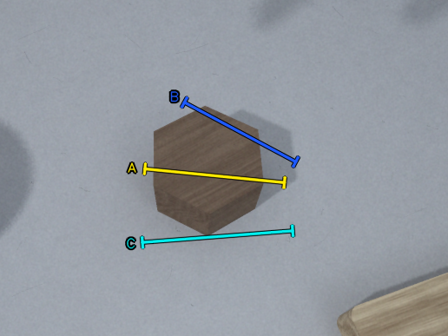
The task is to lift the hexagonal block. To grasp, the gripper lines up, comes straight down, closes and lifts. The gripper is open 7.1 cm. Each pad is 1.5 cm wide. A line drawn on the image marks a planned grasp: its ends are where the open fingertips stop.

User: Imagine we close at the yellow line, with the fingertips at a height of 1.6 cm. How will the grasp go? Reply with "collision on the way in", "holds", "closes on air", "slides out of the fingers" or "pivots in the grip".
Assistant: holds
